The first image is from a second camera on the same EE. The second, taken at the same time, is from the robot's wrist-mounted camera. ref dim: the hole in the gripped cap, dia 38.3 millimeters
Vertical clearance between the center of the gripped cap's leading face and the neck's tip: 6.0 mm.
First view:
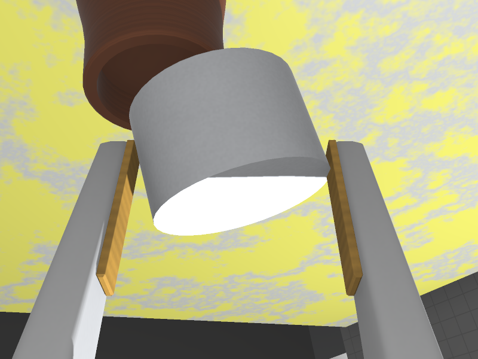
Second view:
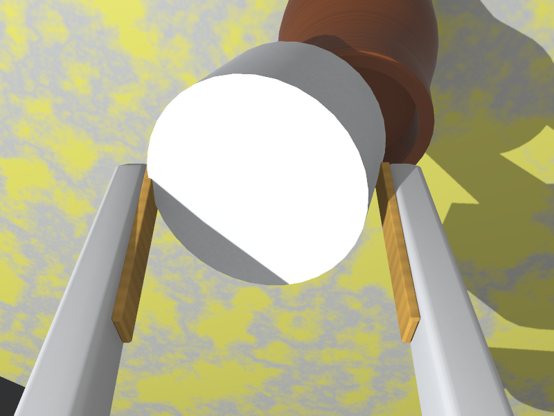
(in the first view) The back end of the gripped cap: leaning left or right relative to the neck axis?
right
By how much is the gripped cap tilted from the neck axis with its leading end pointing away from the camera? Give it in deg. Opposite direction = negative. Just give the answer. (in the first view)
-10
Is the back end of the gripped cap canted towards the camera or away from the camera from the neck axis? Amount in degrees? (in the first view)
away, 10°
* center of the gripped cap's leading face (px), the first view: x=213, y=103
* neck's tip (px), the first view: x=158, y=90
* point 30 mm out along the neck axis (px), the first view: x=164, y=191
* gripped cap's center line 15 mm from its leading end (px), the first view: x=229, y=156
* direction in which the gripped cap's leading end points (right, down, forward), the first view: [-0.28, -0.89, 0.36]
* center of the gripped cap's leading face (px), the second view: x=290, y=137
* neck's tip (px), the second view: x=351, y=128
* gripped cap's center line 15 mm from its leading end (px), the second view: x=271, y=163
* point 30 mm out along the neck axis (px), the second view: x=346, y=212
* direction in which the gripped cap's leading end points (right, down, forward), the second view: [0.28, -0.46, 0.84]
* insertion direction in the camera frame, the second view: [0.14, -0.63, 0.77]
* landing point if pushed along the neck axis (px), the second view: x=293, y=123
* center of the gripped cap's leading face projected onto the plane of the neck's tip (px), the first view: x=210, y=85
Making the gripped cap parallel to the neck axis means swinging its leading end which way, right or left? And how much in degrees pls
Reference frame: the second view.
left, 9°
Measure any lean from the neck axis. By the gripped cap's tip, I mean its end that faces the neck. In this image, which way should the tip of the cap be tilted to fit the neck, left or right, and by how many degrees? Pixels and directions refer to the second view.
Left, 9 degrees
